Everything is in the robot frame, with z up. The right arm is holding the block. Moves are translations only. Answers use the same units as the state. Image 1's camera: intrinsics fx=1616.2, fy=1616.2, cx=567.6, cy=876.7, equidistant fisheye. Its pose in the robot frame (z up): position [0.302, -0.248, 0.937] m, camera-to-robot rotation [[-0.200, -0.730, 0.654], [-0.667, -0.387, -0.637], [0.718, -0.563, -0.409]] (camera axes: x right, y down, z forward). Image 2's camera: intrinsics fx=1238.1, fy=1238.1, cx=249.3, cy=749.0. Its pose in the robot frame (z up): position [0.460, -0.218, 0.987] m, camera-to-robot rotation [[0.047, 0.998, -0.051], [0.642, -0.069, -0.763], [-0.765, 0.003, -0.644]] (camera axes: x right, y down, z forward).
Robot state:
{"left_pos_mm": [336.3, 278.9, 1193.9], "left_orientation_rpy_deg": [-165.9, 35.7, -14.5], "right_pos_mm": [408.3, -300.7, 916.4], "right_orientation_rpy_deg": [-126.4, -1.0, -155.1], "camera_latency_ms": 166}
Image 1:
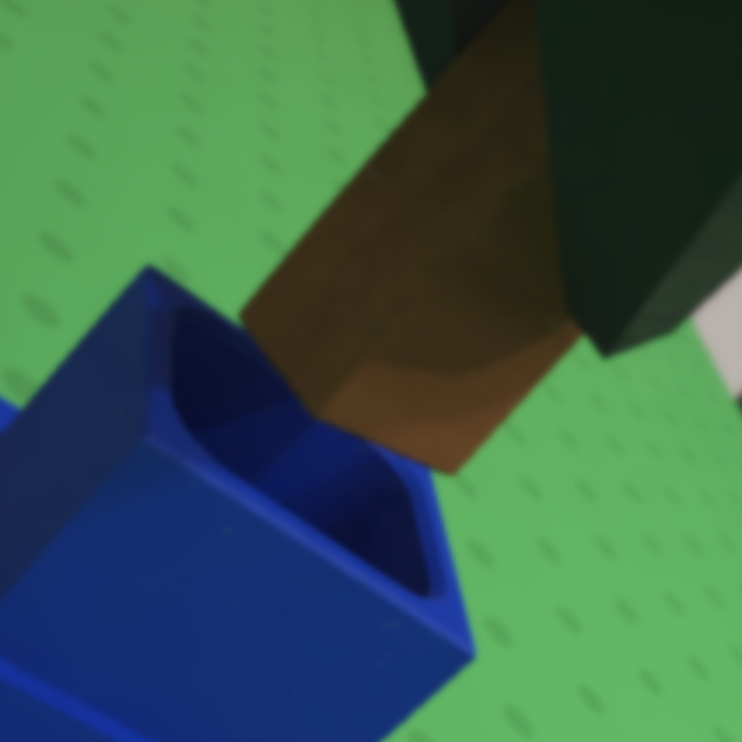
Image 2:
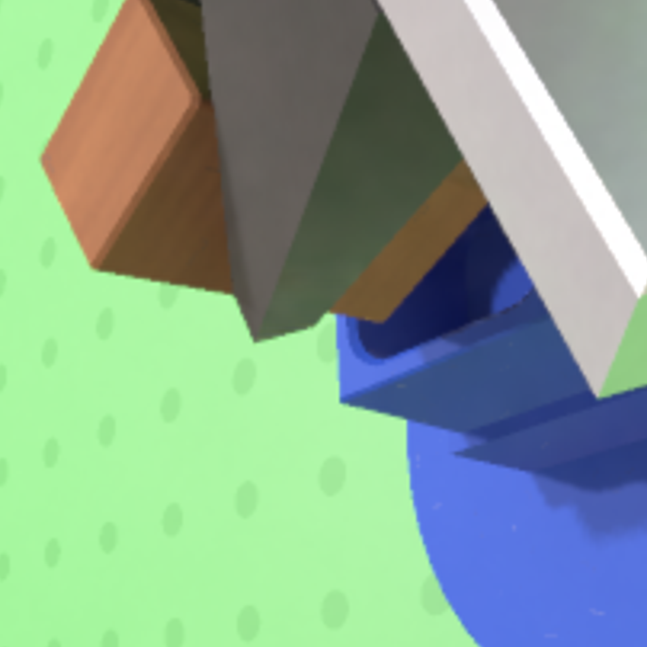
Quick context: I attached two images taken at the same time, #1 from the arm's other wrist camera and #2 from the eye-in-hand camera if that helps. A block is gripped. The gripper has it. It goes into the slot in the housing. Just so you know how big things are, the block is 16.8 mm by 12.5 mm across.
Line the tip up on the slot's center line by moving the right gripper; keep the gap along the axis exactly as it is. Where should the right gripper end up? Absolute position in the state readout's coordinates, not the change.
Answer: [408.4, -301.5, 916.4]
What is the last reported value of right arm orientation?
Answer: [-126.4, -1.0, -155.1]
